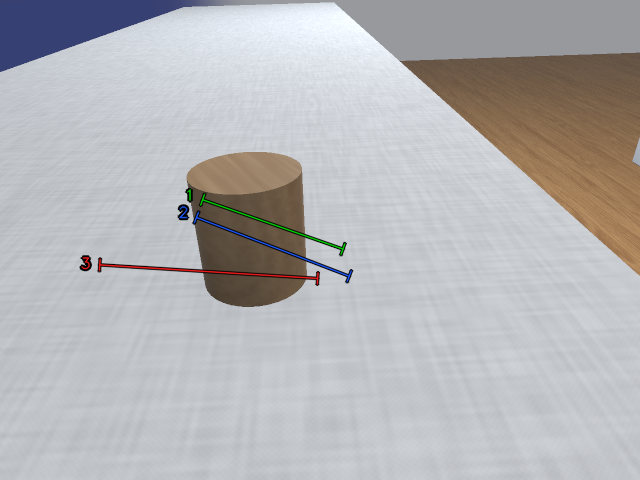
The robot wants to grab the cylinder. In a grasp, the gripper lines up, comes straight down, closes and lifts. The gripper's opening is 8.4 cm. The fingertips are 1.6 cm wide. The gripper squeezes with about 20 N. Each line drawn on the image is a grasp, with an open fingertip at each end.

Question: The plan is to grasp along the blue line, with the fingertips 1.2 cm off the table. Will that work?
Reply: Yes
